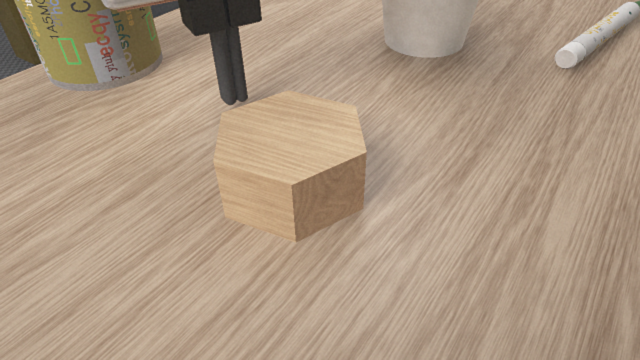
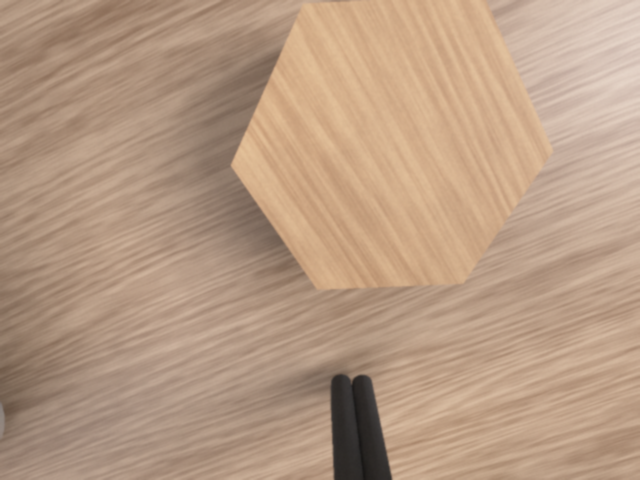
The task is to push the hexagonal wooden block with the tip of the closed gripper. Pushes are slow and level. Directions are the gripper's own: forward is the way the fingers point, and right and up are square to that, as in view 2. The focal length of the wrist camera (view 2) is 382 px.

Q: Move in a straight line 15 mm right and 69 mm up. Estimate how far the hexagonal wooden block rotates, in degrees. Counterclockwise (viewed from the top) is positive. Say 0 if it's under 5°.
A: 15

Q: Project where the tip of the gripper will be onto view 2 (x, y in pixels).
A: (413, 183)

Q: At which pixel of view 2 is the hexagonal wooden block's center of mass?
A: (380, 152)

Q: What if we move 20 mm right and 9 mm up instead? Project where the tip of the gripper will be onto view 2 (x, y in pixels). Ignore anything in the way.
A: (413, 367)

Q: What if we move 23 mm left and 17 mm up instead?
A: (281, 342)
